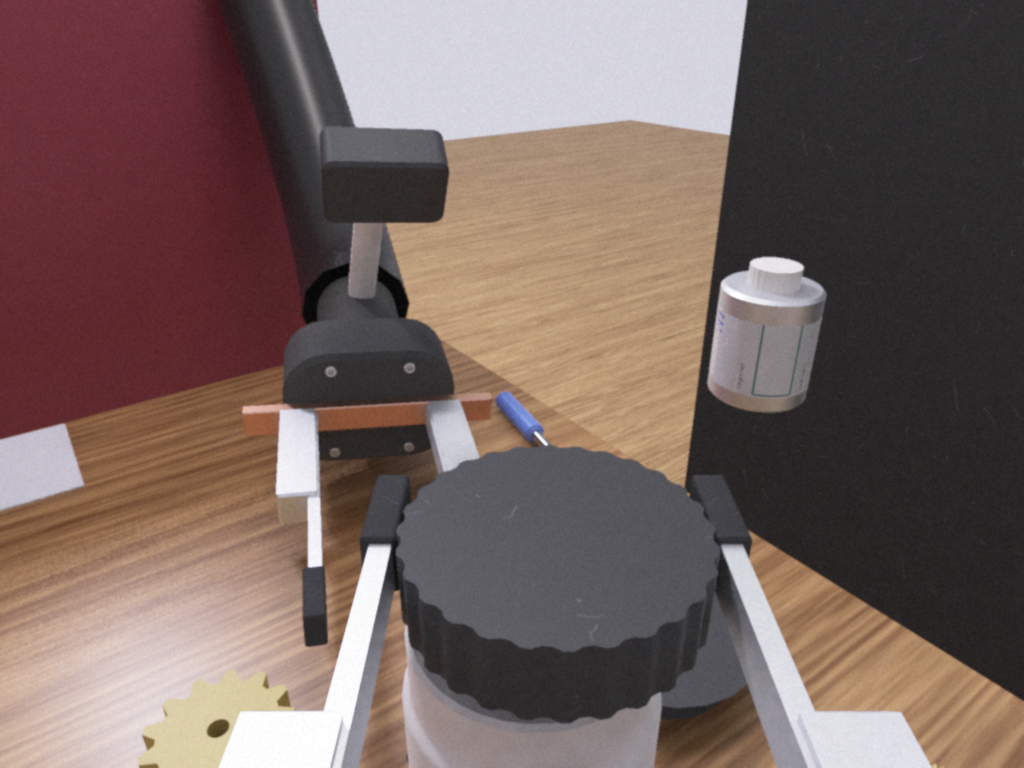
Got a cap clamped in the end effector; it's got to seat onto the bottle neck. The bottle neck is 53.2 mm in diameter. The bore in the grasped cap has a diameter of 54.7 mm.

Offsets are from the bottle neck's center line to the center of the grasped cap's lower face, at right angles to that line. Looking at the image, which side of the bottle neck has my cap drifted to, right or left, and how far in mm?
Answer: Right, 4 mm

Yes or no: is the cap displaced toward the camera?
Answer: Yes

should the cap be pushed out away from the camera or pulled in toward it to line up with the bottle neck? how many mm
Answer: pushed out away from the camera, 3 mm
